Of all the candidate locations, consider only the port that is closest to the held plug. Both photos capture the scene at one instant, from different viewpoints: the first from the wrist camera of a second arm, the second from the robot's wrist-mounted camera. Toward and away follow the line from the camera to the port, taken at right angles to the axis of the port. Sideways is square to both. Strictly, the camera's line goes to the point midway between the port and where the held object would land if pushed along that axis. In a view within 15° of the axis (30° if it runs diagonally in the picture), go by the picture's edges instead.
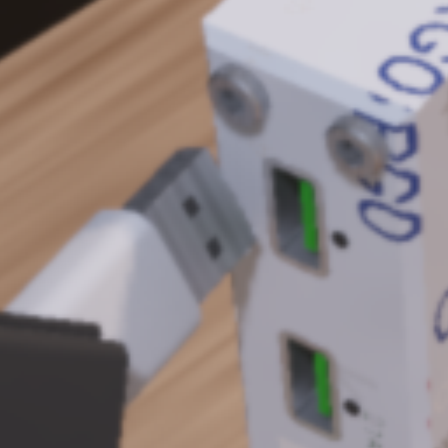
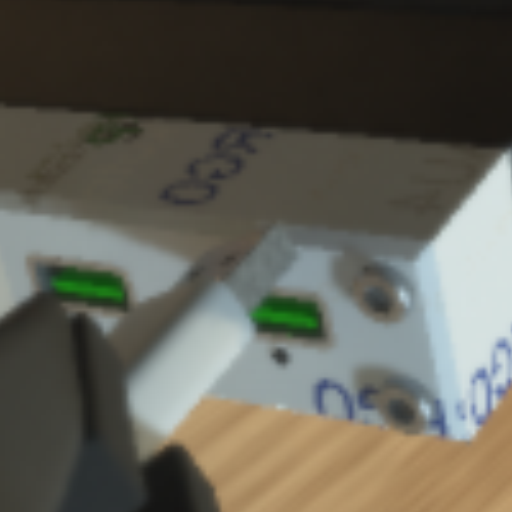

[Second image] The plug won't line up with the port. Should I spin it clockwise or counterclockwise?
Spin it 27° clockwise.

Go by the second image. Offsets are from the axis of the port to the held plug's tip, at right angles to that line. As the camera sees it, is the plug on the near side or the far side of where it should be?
the near side

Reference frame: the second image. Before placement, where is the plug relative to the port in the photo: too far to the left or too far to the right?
It's too far to the left.

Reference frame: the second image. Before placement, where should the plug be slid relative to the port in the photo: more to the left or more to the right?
It should be slid more to the right.

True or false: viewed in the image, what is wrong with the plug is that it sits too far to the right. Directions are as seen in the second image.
False
